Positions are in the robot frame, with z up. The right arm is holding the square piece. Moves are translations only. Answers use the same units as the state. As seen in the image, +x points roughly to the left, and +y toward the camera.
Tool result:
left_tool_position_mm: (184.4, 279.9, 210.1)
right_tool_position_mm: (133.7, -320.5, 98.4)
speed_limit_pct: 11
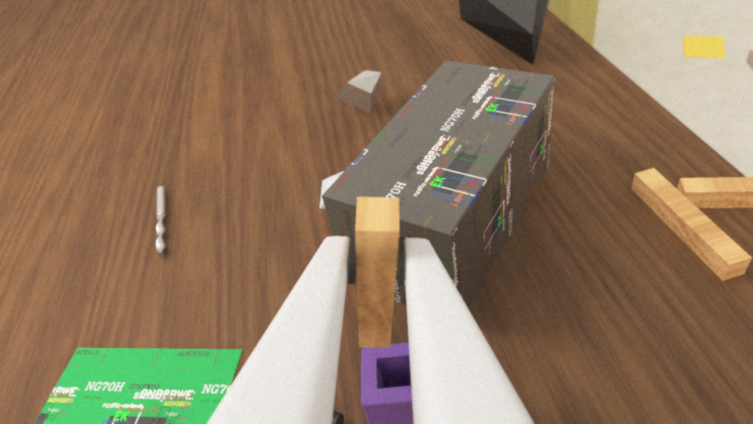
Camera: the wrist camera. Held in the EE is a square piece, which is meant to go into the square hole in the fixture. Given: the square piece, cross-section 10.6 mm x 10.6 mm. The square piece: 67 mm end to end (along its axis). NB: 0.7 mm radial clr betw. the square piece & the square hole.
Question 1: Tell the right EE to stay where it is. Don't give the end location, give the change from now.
(0.0, 0.0, 0.0)
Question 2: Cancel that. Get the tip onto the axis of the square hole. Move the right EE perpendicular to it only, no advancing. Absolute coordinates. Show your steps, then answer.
Now at (133.7, -320.5, 98.4)
Move by (-3.8, 6.6, 0.0)
x: 133.7 - 3.8 = 129.9
y: -320.5 + 6.6 = -313.9
z: 98.4 + 0.0 = 98.4
=> (129.9, -313.9, 98.4)
